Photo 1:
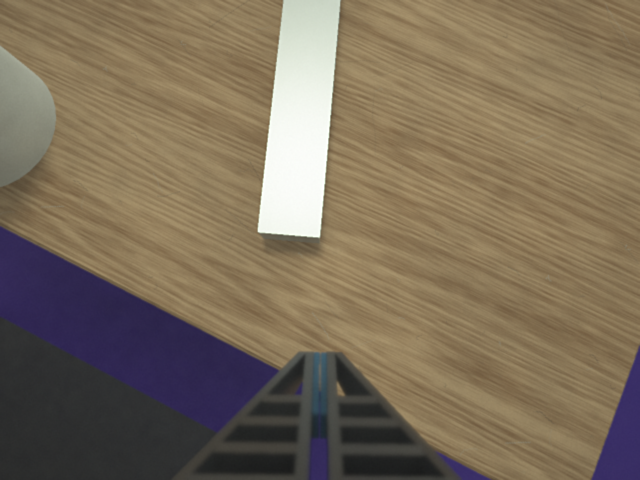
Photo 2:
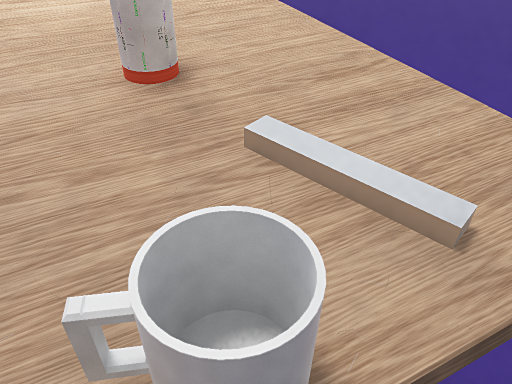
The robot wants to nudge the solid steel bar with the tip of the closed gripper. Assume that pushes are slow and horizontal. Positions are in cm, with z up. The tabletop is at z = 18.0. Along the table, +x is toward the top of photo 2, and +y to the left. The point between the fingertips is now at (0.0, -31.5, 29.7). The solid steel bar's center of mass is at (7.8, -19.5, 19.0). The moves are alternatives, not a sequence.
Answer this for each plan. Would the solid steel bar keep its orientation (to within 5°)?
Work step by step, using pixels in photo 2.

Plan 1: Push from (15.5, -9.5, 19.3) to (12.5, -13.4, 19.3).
Center of mass: (345, 172)
Path: (225, 120) to (268, 138)
The line of the push goes through the center of mass.
That leaves almost no lever to turn it.
Answer: Yes.

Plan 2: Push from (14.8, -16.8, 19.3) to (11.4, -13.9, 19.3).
Center of mass: (345, 172)
Path: (304, 124) to (273, 144)
Looking along the push, its line passes 6.6 cm right of the center of mass.
Pushing on the right turns it counterclockwise.
Answer: No.
